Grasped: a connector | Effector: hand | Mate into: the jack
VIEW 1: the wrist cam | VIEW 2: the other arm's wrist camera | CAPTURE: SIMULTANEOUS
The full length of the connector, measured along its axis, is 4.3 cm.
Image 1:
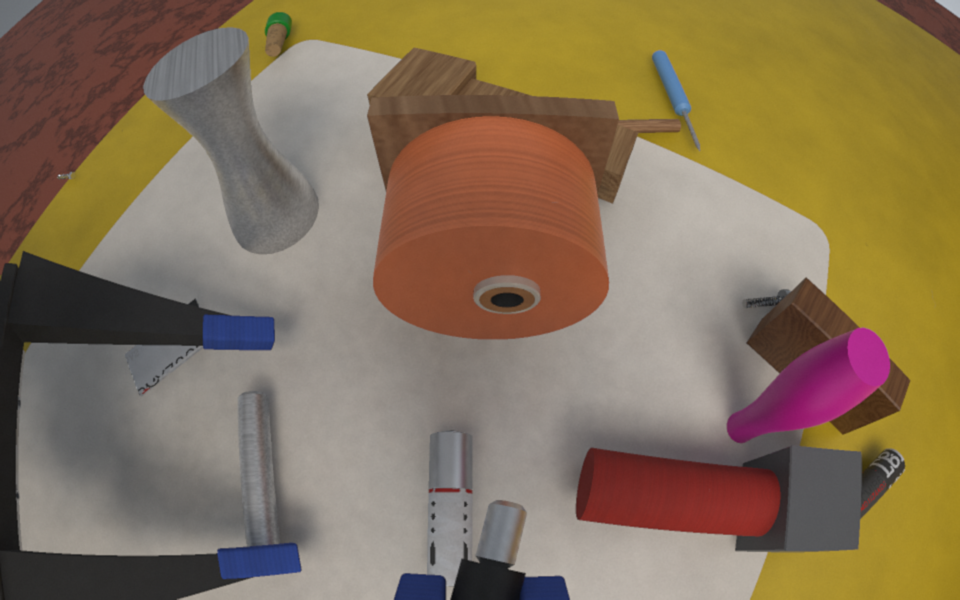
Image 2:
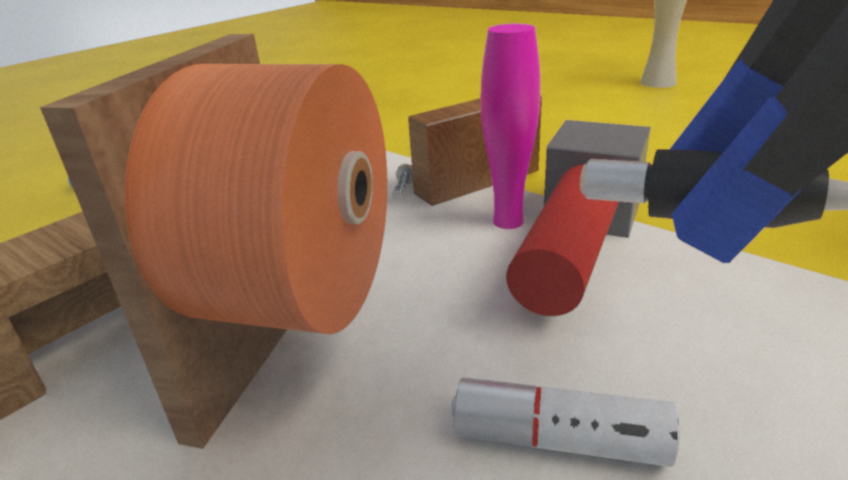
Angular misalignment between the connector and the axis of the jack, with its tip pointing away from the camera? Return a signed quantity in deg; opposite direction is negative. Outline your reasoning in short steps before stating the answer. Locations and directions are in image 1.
If it were straight, the connector would be seen about 87° from end-on
It's seen about 82° from end-on
Its back end leans 87 - 82 = 5° closer to the camera, so its tip points farther from the camera
So: +5
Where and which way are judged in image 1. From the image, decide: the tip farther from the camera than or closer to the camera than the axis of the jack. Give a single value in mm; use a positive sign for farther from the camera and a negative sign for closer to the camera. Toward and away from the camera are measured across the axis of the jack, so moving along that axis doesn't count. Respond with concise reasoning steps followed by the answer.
Image 1: tip at (509, 503), jack at (507, 300)
Image 2: tip at (583, 178), jack at (361, 188)
Let g be the gap along the axis, d the offset away from image 1's camera, and s the offset to the right in image 1
s ≈ 0.5 mm
In image 1 it looks 43.0 mm out along the axis: 0.89 g + 0.45 d = 43.0
In image 2 it looks -4.6 mm across the axis (down is positive): 0.87 d - 0.48 s = -4.6
Solving: g = 50.8 mm, d = -5.0 mm
So: -5.0
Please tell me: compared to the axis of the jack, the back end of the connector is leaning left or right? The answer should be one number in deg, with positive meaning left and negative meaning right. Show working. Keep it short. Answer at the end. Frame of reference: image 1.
Tip at (509, 503)
20 mm back along its center line: (486, 593)
If it were straight, that would be at (508, 594)
The difference has a component of 21.4 px left
At about 4.88 px/mm, that's 21.4 / 4.88 = 4.4 mm
Its back end leans asin(4.4 / 20) = 13° that way, so its tip points right
So: +13
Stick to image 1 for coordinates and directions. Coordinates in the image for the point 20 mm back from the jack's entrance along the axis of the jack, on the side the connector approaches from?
(507, 374)
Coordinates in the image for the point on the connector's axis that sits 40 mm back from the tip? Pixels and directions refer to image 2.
(806, 193)
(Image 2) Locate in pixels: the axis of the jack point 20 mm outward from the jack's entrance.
(443, 192)
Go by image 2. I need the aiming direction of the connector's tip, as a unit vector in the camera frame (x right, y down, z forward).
[-0.88, -0.12, 0.46]
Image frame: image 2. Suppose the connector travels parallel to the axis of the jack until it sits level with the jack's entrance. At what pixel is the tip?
(359, 168)
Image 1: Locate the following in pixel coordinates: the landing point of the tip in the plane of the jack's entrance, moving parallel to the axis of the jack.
(509, 291)
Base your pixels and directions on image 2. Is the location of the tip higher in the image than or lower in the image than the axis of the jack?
Higher
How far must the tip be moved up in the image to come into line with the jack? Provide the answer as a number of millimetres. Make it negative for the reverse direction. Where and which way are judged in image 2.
-4.7
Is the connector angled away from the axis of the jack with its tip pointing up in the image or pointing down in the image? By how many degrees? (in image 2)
Up, 1°
